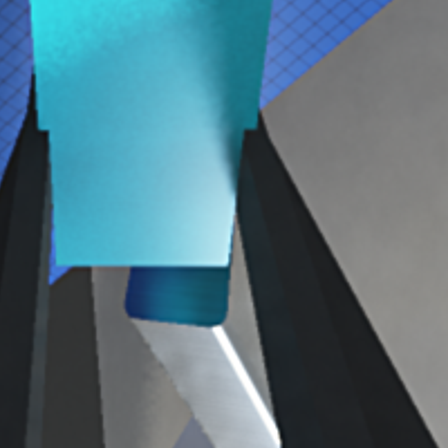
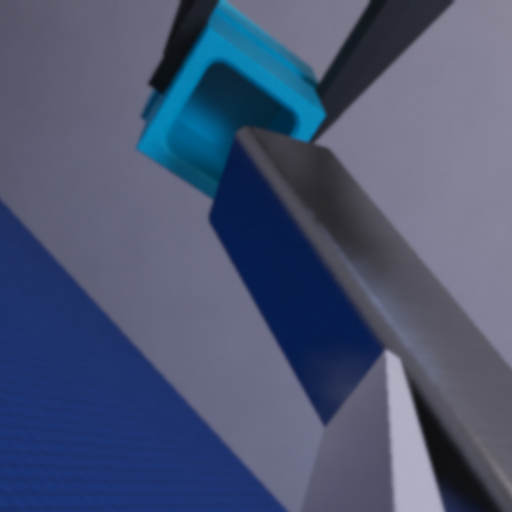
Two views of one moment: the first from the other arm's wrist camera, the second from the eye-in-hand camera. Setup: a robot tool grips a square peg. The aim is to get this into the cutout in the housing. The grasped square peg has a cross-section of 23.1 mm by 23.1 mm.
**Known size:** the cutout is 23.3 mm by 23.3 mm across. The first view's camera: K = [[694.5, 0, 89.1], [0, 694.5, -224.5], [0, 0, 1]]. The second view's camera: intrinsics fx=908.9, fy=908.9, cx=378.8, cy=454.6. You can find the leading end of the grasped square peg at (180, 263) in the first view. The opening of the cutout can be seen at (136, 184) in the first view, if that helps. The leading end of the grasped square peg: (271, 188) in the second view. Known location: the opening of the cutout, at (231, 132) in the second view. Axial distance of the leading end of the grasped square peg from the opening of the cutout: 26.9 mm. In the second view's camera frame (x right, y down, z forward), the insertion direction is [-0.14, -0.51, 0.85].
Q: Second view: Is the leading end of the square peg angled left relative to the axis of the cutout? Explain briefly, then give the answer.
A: Leading end at (271, 188)
50 mm back along its center line: (363, 321)
If it were straight, that would be at (283, 269)
The difference has a component of 79.0 px right
At about 5.91 px/mm, that's 79.0 / 5.91 = 13.4 mm
Its back end leans asin(13.4 / 50) = 16° that way, so its leading end points left
So: Yes
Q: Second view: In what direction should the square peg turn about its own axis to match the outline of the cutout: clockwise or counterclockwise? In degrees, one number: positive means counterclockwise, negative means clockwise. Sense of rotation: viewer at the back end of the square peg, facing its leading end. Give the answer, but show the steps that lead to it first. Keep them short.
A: Across its leading end, its midline runs from (253, 237) to (290, 137)
Matched to the cutout, that would run from (241, 232) to (303, 142)
So it's rolled about 15° counterclockwise
So: -15
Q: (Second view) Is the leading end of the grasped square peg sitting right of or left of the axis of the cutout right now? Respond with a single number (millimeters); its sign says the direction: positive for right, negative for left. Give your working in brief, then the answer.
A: Leading end at (271, 188), cutout at (231, 132)
Gap along the axis ≈ 26.9 mm
Pushed straight in, it lands at (267, 158)
Its miss has a component of 34.2 px right
Scale that way ≈ 4.33 px/mm
Offset = 34.2 / 4.33 = 7.9 mm
So: 7.9
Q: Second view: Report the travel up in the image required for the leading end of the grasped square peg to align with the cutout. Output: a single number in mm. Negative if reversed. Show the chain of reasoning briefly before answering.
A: Leading end at (271, 188), cutout at (231, 132)
Gap along the axis ≈ 26.9 mm
Pushed straight in, it lands at (267, 158)
Its miss has a component of 27.4 px down in the image
Scale that way ≈ 4.45 px/mm
Offset = 27.4 / 4.45 = 6.2 mm
So: 6.2
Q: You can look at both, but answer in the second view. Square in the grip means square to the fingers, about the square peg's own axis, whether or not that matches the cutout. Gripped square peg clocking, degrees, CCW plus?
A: +15°
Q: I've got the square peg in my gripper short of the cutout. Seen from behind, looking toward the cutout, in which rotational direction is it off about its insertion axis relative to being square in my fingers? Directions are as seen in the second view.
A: Counter-clockwise
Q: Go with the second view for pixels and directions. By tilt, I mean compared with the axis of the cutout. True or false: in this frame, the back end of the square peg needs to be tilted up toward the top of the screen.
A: True
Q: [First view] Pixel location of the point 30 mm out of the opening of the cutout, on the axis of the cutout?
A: (134, 272)
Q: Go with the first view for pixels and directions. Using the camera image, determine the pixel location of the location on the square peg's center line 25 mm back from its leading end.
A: (212, 321)
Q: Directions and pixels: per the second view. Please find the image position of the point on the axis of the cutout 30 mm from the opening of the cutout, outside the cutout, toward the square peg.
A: (231, 163)
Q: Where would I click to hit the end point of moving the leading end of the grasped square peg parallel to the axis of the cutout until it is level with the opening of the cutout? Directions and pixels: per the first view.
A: (185, 183)
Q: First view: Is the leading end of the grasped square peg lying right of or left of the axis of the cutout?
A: Right
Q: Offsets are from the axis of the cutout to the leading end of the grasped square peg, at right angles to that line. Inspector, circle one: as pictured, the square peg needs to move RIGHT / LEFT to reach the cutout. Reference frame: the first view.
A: Left
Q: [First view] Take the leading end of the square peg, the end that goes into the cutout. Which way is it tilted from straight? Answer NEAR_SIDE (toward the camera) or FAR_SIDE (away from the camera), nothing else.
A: NEAR_SIDE
